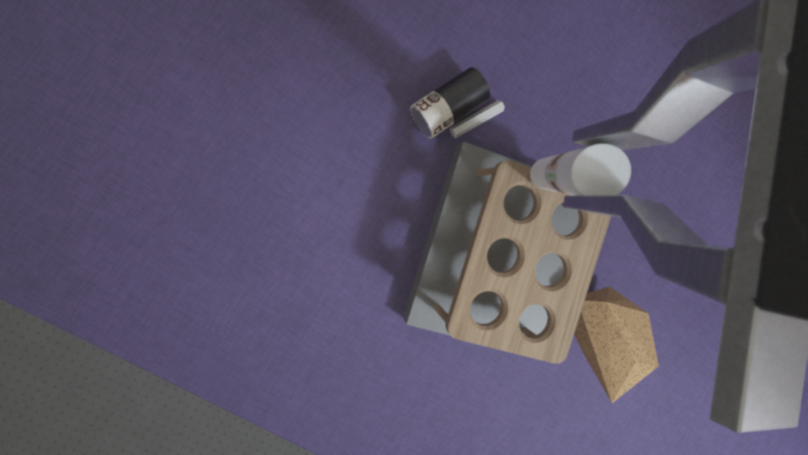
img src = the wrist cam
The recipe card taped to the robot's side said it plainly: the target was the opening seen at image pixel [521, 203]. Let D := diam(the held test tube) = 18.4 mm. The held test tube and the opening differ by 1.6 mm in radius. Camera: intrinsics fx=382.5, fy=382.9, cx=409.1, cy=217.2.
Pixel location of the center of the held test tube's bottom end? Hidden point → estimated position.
[546, 173]

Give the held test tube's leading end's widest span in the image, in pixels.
29

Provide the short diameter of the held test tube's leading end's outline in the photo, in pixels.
28

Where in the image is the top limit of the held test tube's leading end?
[546, 159]

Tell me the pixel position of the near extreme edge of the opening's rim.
[505, 203]

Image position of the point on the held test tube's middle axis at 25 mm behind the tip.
[554, 173]

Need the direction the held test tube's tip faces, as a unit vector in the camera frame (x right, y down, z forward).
[0.17, -0.11, 0.98]

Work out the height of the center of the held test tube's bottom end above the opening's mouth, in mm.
4.9

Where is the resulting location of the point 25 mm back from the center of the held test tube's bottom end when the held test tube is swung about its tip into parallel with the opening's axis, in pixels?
[571, 171]

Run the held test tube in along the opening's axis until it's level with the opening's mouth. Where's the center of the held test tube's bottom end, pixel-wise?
[541, 174]

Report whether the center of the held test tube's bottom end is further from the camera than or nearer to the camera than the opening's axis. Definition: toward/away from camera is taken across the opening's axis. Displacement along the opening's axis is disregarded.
Further

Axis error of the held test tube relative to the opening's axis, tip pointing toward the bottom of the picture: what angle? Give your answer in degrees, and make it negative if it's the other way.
-2.0

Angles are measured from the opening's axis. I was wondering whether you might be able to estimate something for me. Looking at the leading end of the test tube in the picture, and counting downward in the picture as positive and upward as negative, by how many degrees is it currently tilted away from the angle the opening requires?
-2.0°

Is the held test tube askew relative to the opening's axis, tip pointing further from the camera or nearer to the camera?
Further

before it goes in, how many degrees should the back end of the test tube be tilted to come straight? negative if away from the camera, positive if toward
-20.7°
